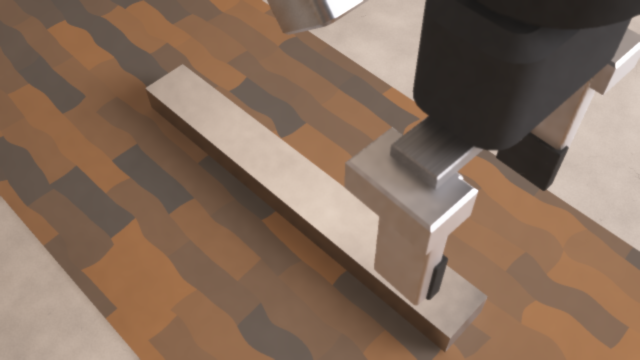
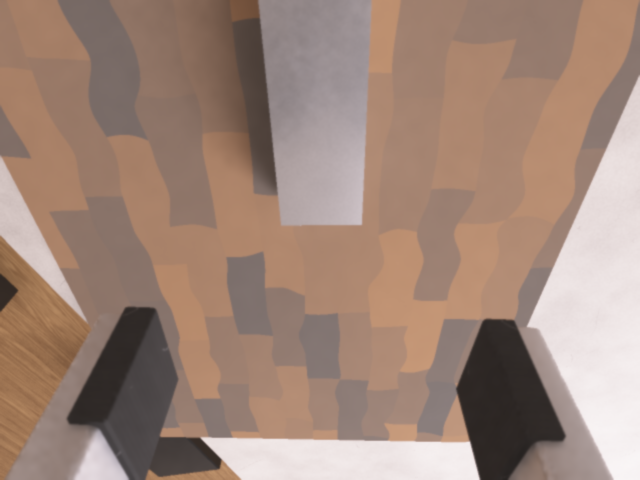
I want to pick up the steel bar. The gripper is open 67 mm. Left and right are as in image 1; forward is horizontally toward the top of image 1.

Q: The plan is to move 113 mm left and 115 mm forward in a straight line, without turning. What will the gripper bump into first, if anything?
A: Nothing
